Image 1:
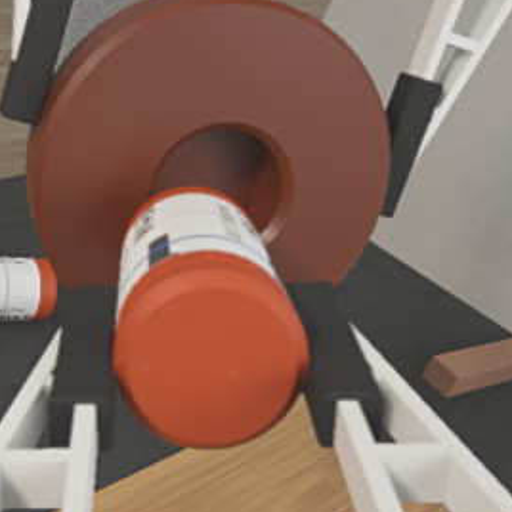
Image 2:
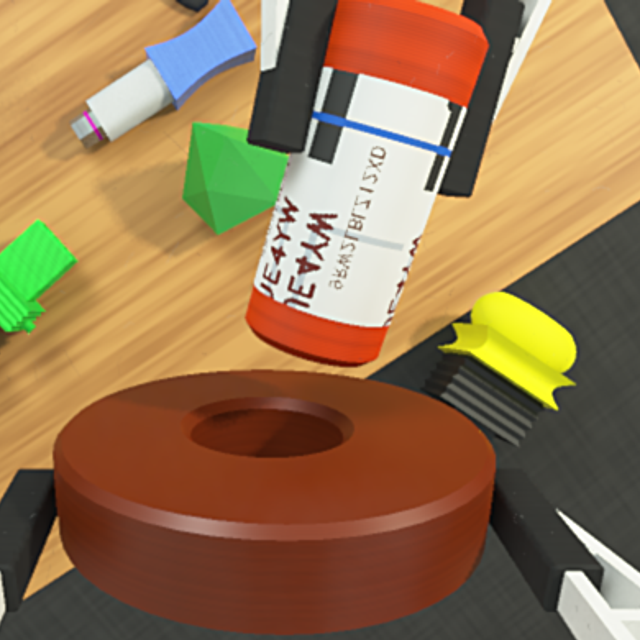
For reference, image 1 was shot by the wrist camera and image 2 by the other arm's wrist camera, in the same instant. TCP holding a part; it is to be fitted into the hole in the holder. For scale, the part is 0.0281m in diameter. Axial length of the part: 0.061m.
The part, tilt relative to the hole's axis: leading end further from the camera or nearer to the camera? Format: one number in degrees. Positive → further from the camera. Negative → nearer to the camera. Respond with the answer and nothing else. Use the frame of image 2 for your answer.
1
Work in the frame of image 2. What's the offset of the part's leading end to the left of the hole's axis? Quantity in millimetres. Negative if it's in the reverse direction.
-7.9
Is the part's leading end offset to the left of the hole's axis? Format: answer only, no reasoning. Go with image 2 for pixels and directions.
No
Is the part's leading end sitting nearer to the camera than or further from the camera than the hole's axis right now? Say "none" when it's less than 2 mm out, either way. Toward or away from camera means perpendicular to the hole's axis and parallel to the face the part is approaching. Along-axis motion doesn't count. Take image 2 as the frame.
Further
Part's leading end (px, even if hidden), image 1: (190, 249)
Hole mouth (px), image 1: (222, 196)
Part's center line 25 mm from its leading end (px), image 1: (196, 287)
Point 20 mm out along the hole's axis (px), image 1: (252, 228)
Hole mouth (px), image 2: (266, 424)
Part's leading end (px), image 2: (308, 344)
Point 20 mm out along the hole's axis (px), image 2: (268, 324)
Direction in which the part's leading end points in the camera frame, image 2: [-0.25, 0.89, 0.37]
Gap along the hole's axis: 13.8 mm
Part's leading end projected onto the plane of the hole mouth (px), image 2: (306, 408)
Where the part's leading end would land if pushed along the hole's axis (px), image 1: (173, 226)
